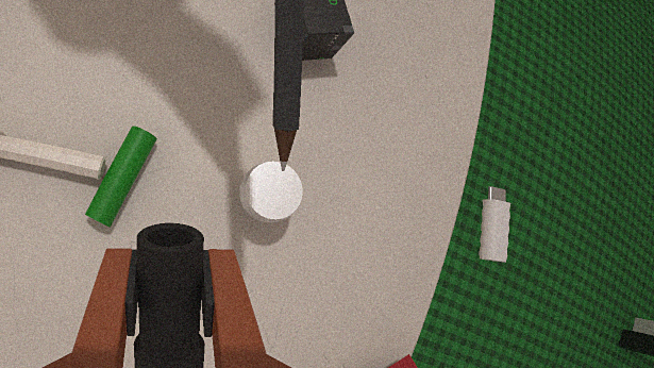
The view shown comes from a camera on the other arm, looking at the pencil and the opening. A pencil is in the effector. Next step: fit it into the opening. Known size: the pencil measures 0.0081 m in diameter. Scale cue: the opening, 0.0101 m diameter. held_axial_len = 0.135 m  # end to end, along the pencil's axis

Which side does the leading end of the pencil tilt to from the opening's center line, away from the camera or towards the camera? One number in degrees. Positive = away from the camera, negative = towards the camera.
4
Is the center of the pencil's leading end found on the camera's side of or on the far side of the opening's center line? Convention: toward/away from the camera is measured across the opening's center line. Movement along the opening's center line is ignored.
far side
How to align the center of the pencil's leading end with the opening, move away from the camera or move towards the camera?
towards
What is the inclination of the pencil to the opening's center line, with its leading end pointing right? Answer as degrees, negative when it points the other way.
2
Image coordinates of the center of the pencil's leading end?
[283, 171]
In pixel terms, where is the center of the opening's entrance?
[170, 235]
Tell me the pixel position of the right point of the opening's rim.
[193, 237]
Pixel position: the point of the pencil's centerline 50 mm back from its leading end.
[289, 3]
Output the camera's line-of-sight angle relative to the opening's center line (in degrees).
65°
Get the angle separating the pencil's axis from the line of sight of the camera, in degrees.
69°
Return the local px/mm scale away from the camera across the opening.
2.0
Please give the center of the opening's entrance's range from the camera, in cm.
10.3 cm
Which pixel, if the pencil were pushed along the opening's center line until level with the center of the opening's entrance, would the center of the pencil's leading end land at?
[282, 177]
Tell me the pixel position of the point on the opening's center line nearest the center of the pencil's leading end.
[170, 226]
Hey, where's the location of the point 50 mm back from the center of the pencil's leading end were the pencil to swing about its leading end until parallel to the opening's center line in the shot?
[294, 4]
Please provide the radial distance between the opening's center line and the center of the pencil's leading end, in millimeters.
55 mm
